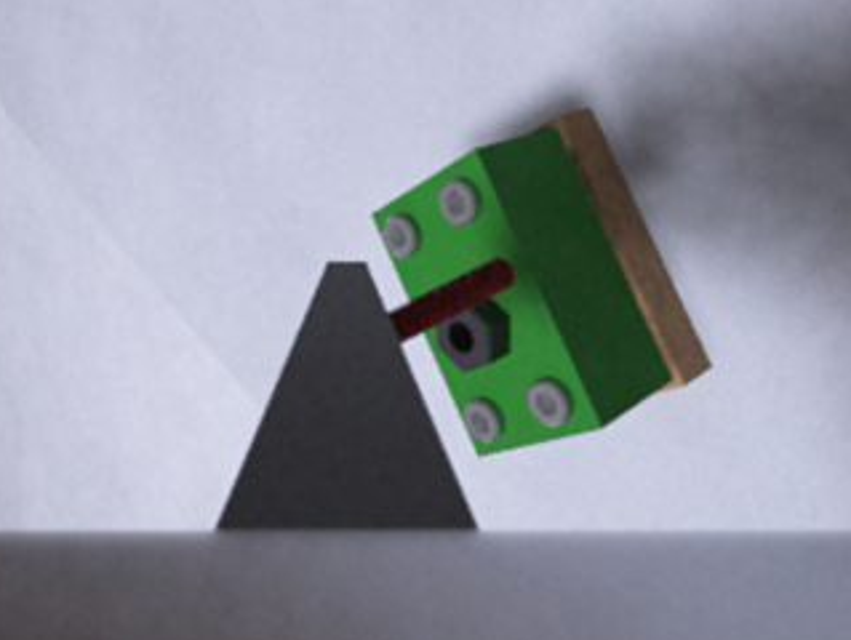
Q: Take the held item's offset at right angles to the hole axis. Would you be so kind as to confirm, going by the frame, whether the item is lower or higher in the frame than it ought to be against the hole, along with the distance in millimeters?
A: Higher, 5.4 mm

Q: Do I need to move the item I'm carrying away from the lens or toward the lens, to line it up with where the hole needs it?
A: I need to move it away from the lens.

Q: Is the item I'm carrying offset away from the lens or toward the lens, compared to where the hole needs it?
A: It's offset toward the lens.

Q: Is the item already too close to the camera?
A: Yes

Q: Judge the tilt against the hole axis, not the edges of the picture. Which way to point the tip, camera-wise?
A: Away from the camera.

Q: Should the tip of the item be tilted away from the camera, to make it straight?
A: Yes

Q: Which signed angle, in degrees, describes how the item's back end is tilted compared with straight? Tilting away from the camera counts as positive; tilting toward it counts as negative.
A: +12°

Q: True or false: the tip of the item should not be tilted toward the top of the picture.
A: True
